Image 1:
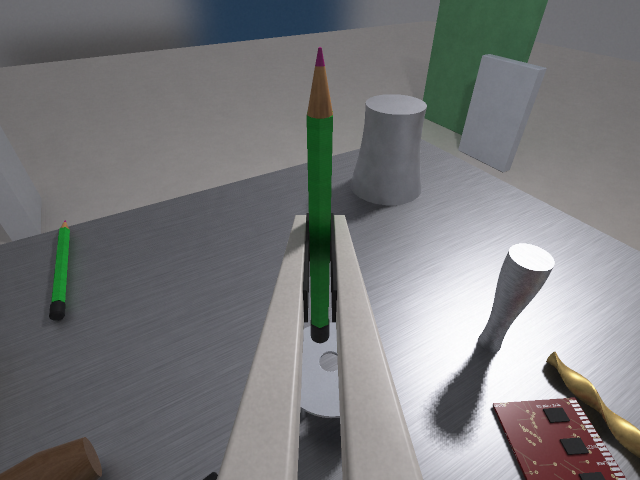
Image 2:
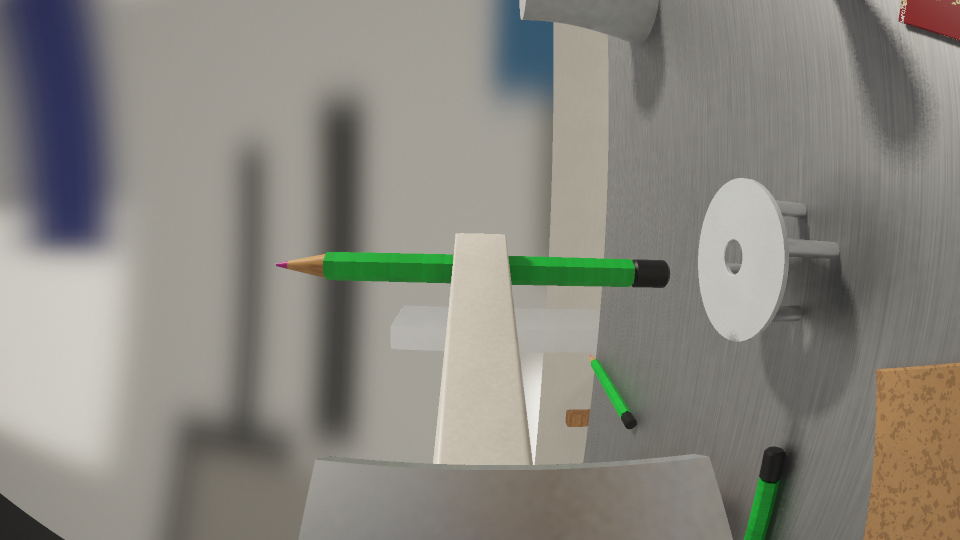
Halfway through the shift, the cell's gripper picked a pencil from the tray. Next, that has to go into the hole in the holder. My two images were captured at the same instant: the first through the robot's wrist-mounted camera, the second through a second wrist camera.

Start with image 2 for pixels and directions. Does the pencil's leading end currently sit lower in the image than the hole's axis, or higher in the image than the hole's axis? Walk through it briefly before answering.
Leading end at (666, 274), hole at (732, 257)
Gap along the axis ≈ 22.4 mm
Pushed straight in, it lands at (730, 275)
Its miss has a component of 18.3 px toward the bottom of the picture
Scale that way ≈ 3.34 px/mm
Offset = 18.3 / 3.34 = 5.5 mm
So: lower
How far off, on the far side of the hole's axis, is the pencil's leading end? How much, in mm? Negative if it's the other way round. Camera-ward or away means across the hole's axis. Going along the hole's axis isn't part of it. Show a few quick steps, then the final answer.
Image 2: leading end at (666, 274), hole at (732, 257)
Image 1: leading end at (320, 336), hole at (330, 361)
Let g be the gap along the axis, d the offset away from image 2's camera, and s the offset downward in image 2
s ≈ 5.5 mm
In image 2 it looks 19.2 mm out along the axis: 0.84 g + 0.54 d - 0.01 s = 19.2
In image 1 it looks -4.7 mm across the axis (right is positive): -0.65 d - 0.76 s = -4.7
Solving: g = 22.4 mm, d = 0.8 mm
So: 0.8
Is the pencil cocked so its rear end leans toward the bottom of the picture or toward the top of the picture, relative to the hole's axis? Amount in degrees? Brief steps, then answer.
Leading end at (666, 274)
50 mm back along its center line: (490, 269)
If it were straight, that would be at (490, 269)
The difference has a component of 0.0 px toward the top of the picture
At about 3.76 px/mm, that's 0.0 / 3.76 = 0.0 mm
Its rear end leans asin(0.0 / 50) = 0° that way
So: 0°
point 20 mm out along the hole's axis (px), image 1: (331, 335)
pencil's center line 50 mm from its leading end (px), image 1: (320, 246)
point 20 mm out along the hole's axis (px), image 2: (675, 255)
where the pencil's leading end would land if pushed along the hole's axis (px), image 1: (320, 366)
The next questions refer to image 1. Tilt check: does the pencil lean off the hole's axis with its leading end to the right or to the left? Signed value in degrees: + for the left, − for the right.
0
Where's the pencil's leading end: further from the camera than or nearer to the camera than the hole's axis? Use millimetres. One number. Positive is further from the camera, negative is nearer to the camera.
-2.8
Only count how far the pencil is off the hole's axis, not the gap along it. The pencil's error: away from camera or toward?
Toward the camera.
